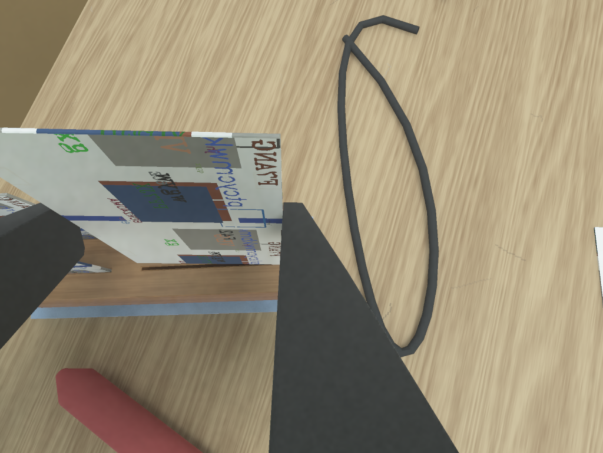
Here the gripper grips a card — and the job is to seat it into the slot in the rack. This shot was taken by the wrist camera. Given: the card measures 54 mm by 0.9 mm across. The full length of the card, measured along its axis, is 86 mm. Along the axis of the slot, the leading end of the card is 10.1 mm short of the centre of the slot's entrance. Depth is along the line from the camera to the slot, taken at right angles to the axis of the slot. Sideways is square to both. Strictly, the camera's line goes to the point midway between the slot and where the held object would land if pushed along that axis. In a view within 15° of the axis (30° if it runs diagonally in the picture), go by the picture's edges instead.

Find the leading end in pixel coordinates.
(211, 262)

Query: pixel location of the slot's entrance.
(204, 265)

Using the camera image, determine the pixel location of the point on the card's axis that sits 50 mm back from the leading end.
(172, 214)

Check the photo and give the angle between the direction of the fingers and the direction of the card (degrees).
44°

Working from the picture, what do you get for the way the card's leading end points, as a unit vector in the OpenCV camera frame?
[-0.03, 0.33, 0.94]

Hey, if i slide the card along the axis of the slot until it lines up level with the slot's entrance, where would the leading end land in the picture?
(220, 266)

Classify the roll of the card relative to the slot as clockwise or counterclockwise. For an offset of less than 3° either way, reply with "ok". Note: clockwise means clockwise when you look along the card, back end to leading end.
ok

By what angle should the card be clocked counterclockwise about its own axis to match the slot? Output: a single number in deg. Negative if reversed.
1

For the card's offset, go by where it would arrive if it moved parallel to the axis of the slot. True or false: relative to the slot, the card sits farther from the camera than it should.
False

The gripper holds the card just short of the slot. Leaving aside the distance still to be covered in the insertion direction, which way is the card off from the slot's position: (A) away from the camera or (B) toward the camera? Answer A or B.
B

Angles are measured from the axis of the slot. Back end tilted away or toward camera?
toward

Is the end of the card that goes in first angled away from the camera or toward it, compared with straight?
away
